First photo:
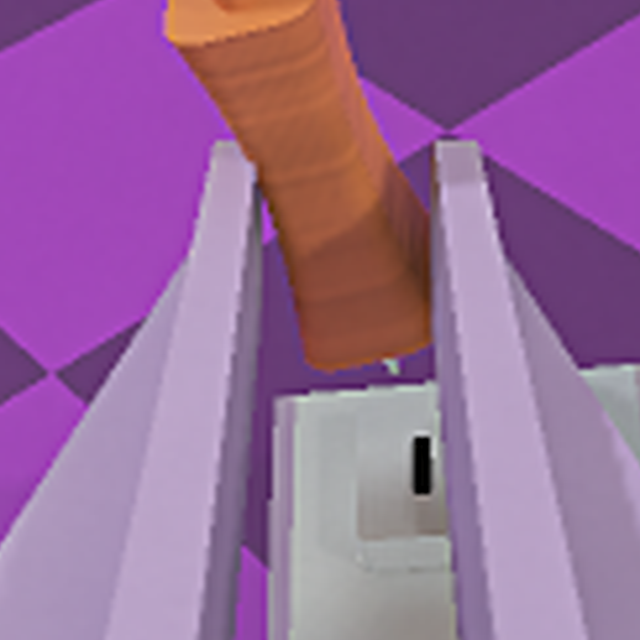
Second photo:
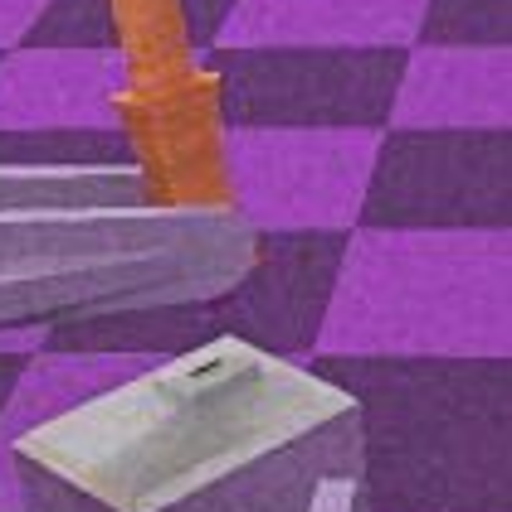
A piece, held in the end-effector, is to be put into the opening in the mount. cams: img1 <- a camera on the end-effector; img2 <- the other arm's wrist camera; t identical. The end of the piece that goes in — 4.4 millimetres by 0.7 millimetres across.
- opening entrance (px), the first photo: (421, 465)
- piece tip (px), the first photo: (395, 351)
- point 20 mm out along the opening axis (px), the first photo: (385, 229)
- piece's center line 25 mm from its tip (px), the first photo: (275, 46)
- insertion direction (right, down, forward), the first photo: [0.13, 0.80, 0.58]
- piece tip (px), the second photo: (218, 311)
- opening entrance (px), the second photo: (207, 367)
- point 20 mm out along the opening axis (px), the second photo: (188, 232)
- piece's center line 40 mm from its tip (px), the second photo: (147, 14)
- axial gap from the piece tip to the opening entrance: 6.8 mm
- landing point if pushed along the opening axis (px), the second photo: (224, 355)
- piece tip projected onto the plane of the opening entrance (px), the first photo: (407, 426)

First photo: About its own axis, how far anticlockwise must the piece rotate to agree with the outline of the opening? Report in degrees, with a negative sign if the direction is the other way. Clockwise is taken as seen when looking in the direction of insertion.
0

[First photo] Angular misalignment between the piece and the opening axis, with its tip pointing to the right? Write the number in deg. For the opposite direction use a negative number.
9

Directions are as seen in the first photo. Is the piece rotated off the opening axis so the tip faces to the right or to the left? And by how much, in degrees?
right, 9 degrees

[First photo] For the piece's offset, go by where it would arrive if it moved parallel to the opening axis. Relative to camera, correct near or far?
Near

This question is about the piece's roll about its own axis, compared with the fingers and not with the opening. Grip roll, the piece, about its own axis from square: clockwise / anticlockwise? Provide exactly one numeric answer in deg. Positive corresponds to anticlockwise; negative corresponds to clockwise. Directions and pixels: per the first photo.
0

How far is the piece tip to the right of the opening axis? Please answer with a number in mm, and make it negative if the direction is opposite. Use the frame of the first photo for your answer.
-0.5

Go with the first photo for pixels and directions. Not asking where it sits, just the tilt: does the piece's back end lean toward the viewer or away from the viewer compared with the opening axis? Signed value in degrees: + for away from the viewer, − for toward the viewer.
1

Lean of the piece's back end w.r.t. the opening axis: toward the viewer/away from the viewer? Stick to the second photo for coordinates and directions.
away

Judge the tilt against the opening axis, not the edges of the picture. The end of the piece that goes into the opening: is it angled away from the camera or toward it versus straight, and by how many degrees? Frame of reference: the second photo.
Toward the camera, 8°
